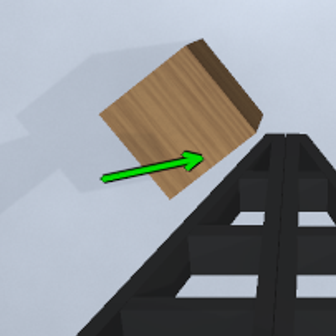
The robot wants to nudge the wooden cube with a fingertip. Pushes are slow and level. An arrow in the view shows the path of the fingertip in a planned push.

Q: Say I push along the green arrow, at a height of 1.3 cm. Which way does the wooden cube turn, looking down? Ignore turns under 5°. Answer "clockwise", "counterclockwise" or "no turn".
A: counterclockwise

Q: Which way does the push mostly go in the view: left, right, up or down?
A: right

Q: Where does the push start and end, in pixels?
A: From (104, 178) to (199, 158)
